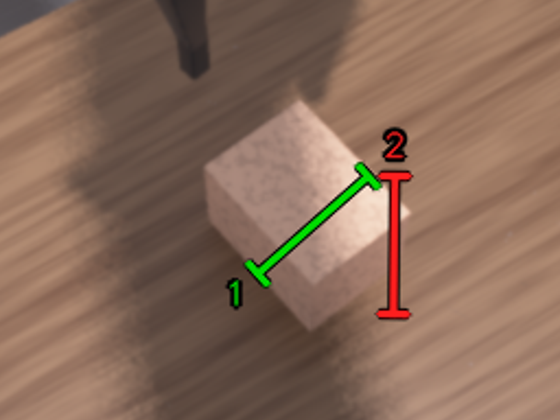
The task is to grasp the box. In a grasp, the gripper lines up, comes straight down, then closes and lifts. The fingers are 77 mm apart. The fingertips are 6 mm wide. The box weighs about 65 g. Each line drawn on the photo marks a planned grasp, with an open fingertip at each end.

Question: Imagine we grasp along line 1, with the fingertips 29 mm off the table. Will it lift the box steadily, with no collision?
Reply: Yes
